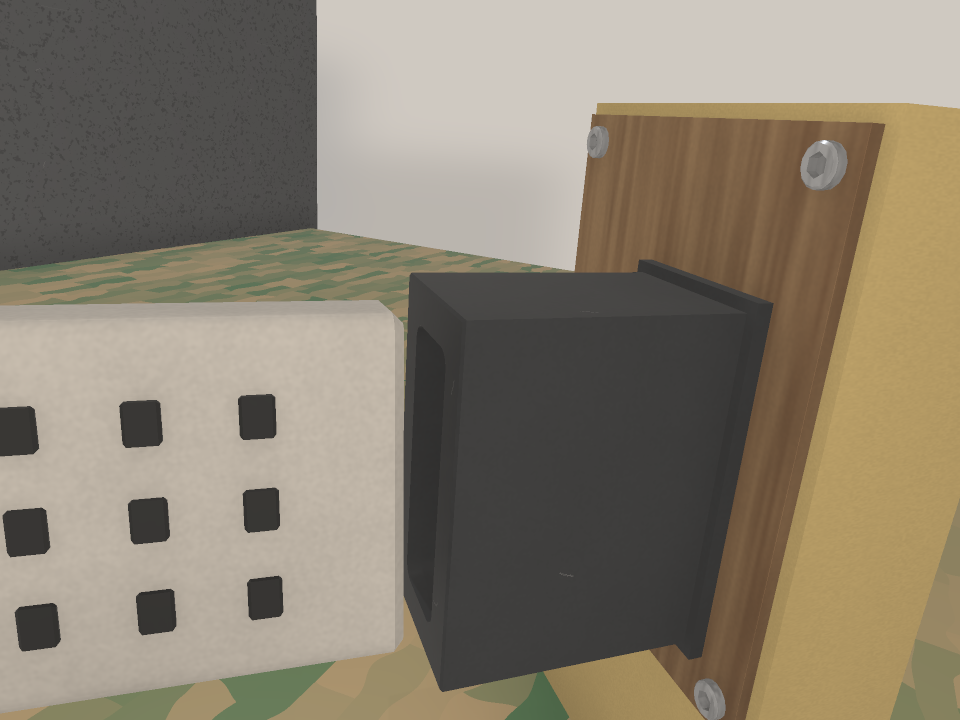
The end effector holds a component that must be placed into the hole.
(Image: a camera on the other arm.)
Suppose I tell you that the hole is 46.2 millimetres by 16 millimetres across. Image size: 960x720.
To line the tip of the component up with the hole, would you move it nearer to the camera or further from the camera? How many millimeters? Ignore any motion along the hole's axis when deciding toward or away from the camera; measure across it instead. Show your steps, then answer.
Tip at (395, 473), hole at (423, 476)
Gap along the axis ≈ 8.1 mm
Pushed straight in, it lands at (453, 467)
Its miss has a component of 29.6 px nearer to the camera
Scale that way ≈ 1.82 px/mm
Offset = 29.6 / 1.82 = 16.3 mm
So: 16.3 mm further
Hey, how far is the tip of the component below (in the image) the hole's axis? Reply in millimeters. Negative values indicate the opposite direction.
-0.8
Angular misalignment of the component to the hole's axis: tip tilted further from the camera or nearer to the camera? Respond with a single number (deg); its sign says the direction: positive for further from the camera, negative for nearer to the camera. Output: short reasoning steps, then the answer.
Tip at (395, 473)
30 mm back along its center line: (149, 494)
If it were straight, that would be at (147, 497)
The difference has a component of 1.3 px further from the camera
At about 0.91 px/mm, that's 1.3 / 0.91 = 1.4 mm
Its back end leans asin(1.4 / 30) = 3° that way, so its tip points nearer to the camera
So: -3
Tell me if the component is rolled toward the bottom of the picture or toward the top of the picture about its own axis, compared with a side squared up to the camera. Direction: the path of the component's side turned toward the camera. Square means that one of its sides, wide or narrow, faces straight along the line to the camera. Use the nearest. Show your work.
Across its tip, its midline runs from (394, 315) to (395, 616)
Square to the camera, that would run from (384, 317) to (405, 639)
So it's rolled about 22° toward the bottom of the picture
So: Down
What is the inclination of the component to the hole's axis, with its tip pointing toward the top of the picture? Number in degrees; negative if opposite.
-1
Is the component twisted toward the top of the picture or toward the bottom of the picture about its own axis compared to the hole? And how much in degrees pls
6° up
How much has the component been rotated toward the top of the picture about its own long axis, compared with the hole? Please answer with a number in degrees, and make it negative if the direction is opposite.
6
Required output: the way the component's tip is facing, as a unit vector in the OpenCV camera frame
[0.96, -0.04, 0.29]
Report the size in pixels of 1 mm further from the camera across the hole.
1.6
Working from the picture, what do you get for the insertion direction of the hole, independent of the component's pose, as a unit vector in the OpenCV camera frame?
[0.94, -0.04, 0.33]
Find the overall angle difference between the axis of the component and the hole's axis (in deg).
3
